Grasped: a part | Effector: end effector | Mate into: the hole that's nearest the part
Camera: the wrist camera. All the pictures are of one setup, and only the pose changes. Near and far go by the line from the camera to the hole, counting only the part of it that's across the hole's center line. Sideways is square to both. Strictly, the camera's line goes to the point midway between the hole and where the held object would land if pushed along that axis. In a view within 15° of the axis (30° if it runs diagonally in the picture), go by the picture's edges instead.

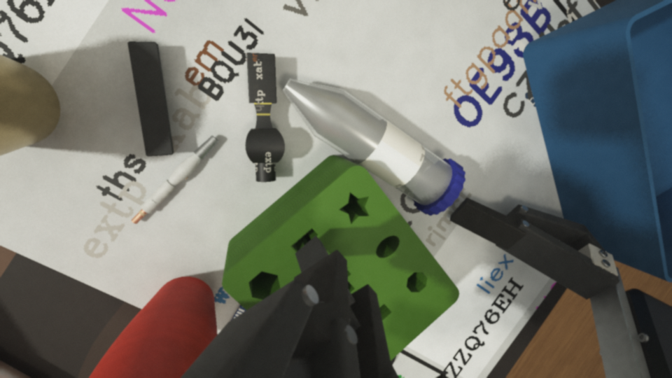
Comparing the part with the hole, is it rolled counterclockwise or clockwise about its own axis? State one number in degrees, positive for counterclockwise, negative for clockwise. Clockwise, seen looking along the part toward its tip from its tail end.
0.0
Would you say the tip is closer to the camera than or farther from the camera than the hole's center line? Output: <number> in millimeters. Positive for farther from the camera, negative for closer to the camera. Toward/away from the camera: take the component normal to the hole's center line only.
0.0
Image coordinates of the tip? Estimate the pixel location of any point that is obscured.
(313, 253)
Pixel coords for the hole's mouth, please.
(310, 246)
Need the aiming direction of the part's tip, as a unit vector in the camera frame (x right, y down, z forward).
[-0.24, -0.20, 0.95]
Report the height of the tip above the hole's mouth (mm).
8.2

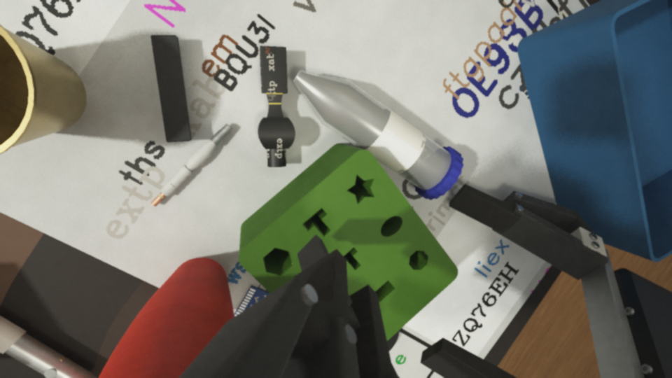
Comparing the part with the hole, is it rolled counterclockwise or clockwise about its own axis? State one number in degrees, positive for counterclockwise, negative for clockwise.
6.2
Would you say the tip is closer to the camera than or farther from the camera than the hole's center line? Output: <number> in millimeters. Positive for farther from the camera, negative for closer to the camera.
2.0
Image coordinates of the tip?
(315, 251)
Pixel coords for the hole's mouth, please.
(320, 225)
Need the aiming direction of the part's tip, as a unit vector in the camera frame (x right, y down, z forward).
[-0.21, -0.22, 0.95]
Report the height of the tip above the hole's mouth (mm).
21.2

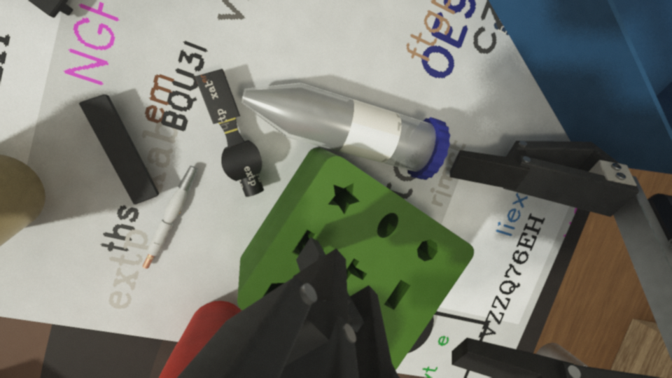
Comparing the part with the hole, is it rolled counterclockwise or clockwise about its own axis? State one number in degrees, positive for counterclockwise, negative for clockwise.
0.0
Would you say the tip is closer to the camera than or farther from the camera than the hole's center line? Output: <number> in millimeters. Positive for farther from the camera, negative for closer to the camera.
-0.2
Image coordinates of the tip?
(314, 253)
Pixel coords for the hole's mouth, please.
(311, 247)
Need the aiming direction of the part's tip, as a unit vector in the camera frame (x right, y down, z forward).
[-0.24, -0.20, 0.95]
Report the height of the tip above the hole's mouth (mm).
8.8

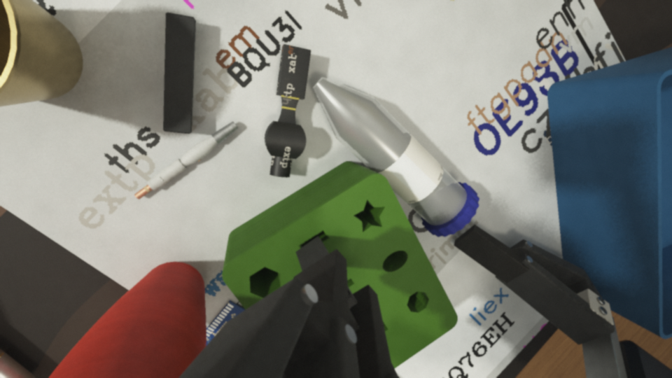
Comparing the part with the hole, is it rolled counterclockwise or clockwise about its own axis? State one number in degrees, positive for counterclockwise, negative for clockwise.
2.9
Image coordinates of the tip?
(314, 253)
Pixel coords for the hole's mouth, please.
(318, 249)
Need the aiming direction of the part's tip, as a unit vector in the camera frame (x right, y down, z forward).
[-0.24, -0.20, 0.95]
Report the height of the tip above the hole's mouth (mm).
2.0

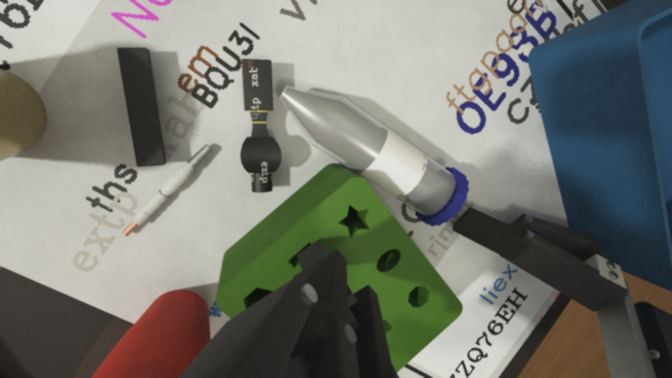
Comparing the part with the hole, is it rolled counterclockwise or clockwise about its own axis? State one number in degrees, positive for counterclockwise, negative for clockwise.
-6.8
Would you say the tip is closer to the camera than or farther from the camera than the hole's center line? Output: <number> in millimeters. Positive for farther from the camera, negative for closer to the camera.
-1.1
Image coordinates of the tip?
(314, 256)
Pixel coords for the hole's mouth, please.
(308, 261)
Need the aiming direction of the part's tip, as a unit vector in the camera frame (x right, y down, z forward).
[-0.23, -0.17, 0.96]
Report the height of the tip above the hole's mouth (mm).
0.7

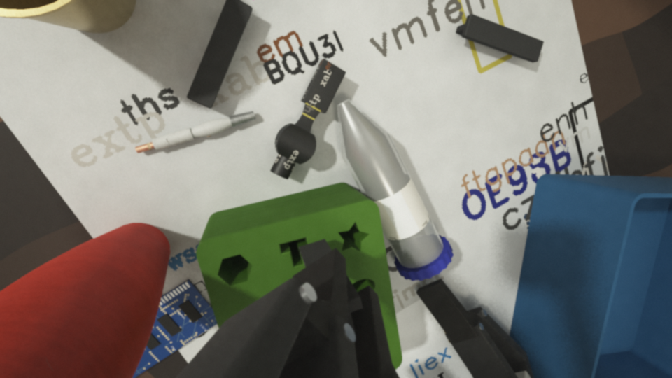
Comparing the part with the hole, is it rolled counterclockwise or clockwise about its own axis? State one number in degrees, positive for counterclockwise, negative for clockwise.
2.9
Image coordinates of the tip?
(314, 254)
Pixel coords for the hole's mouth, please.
(296, 253)
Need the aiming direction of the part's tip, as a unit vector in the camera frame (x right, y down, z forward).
[-0.24, -0.20, 0.95]
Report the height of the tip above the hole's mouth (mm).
7.2

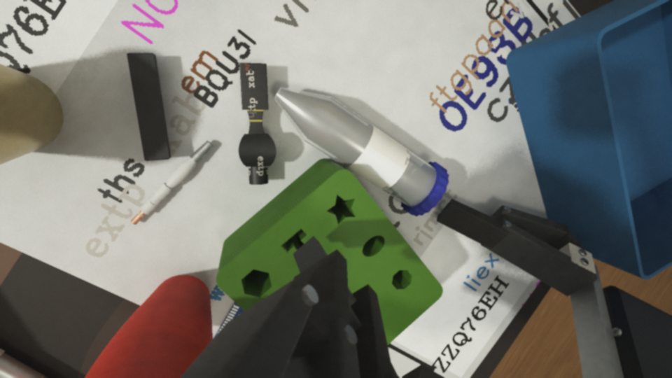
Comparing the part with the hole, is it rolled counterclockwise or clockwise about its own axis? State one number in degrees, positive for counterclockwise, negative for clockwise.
-0.1
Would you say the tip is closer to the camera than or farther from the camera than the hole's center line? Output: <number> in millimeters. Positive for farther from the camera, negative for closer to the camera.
-2.2
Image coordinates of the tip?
(311, 253)
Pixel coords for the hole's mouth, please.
(300, 246)
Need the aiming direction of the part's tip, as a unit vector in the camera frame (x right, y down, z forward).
[-0.27, -0.20, 0.94]
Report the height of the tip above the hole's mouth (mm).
18.9
